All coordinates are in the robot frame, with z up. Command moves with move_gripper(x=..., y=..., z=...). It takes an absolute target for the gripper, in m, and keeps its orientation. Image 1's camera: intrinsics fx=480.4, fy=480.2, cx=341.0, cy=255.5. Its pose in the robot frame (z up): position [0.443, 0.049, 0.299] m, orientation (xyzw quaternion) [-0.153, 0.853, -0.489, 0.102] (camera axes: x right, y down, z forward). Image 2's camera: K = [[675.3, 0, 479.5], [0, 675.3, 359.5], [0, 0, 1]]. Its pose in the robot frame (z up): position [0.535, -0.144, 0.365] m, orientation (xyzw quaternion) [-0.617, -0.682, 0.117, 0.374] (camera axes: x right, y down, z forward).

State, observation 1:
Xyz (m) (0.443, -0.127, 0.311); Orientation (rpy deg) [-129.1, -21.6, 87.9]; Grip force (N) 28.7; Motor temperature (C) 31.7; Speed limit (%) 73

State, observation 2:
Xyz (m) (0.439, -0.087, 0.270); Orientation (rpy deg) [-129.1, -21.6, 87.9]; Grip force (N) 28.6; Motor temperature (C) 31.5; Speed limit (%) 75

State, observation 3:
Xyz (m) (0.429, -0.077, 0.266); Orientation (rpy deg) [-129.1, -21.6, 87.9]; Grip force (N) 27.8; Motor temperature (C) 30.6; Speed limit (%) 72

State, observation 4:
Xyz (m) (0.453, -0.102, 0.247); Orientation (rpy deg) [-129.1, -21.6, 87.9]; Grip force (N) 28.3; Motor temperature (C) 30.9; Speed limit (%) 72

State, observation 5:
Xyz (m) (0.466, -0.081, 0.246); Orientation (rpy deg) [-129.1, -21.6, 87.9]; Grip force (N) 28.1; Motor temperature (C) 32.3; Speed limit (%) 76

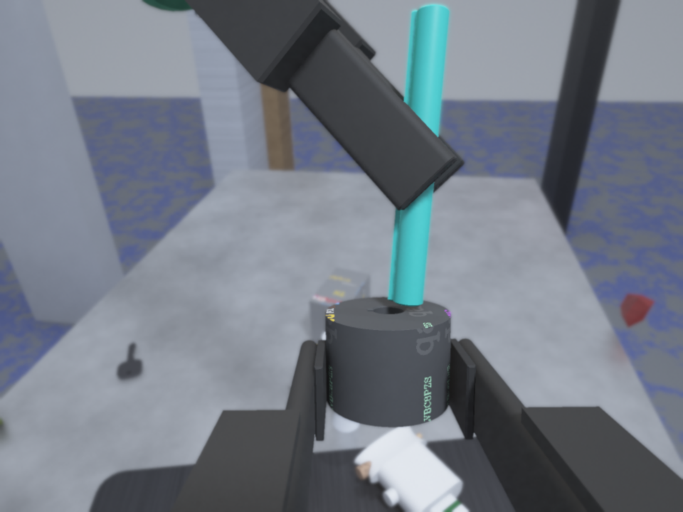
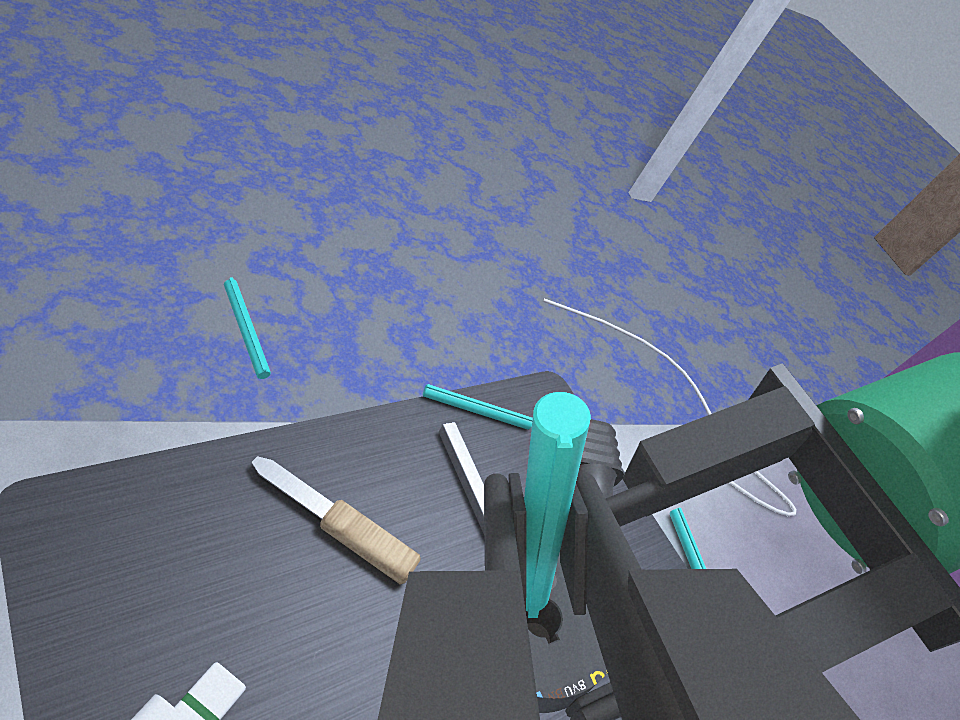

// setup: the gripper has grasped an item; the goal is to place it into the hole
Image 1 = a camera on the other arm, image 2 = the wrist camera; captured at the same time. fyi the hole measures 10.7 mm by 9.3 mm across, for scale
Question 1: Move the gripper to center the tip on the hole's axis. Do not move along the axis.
move_gripper(x=0.471, y=-0.078, z=0.246)
